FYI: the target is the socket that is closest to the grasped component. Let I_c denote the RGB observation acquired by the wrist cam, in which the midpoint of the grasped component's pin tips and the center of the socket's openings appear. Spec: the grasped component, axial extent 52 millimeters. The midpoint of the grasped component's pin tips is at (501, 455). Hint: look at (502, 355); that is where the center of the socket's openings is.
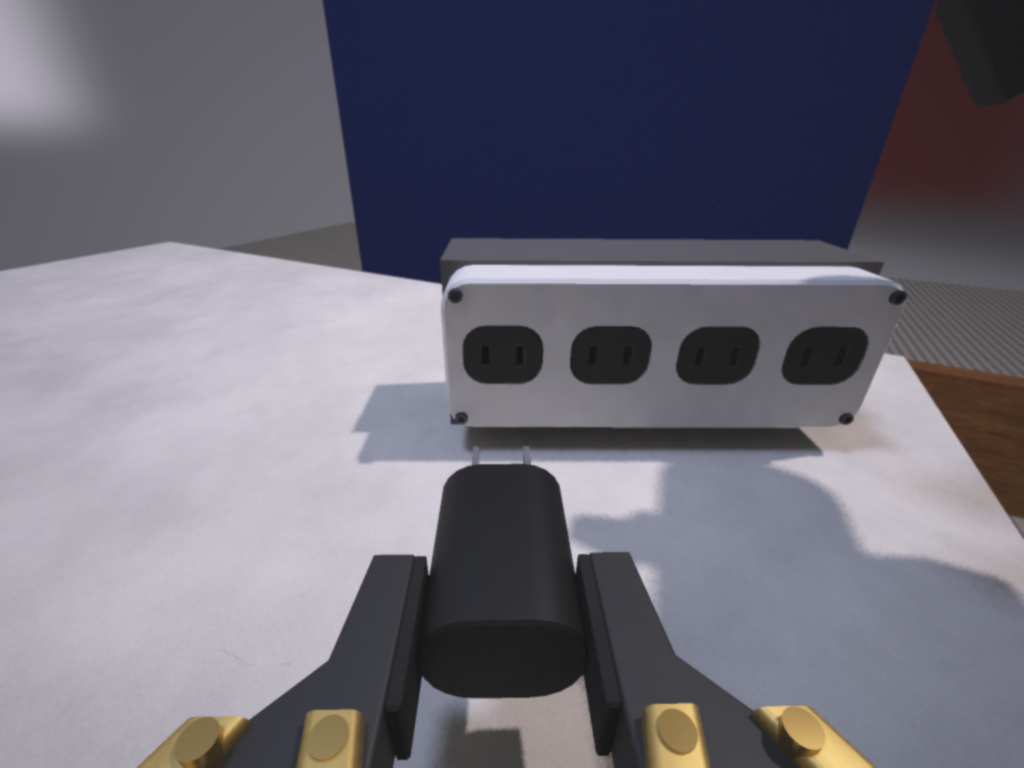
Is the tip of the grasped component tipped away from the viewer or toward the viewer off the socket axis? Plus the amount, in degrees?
0°
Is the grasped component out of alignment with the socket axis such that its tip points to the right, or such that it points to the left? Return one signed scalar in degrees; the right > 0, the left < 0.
-1
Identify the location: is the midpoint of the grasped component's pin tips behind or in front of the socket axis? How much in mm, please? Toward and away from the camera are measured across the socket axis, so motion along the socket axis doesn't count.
1 mm behind
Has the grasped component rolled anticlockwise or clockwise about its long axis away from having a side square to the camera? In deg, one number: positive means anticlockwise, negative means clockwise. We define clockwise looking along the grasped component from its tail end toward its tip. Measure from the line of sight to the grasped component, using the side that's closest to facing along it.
0
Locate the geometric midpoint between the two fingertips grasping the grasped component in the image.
(502, 579)
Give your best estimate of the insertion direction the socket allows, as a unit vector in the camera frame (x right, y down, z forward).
[0.00, -0.47, 0.88]
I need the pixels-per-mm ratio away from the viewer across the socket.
2.5
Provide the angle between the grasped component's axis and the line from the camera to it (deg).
37
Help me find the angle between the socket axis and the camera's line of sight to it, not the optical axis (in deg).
25
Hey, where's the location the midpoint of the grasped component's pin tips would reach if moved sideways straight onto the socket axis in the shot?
(501, 451)
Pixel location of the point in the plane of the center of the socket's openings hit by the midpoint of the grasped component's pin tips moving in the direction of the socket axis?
(502, 359)
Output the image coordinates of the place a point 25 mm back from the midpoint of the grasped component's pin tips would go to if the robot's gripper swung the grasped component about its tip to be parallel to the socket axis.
(500, 530)
